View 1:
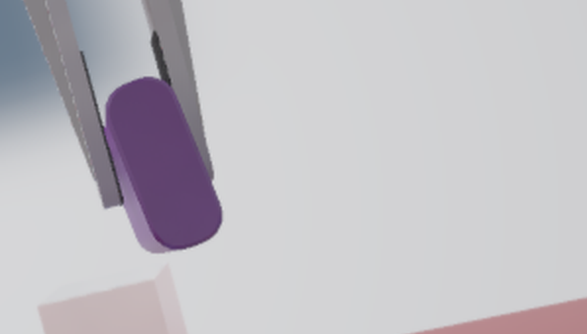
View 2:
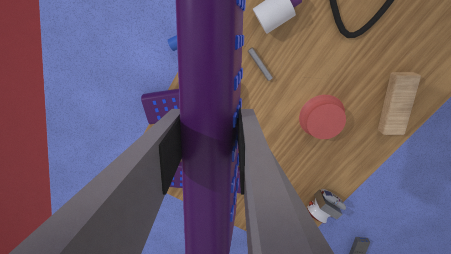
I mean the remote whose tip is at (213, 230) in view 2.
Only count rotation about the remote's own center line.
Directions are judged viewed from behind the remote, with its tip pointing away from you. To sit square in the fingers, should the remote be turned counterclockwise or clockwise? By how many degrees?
6 degrees counterclockwise
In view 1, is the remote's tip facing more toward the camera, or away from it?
Toward
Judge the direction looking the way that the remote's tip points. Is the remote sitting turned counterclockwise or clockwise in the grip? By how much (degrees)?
6 degrees clockwise
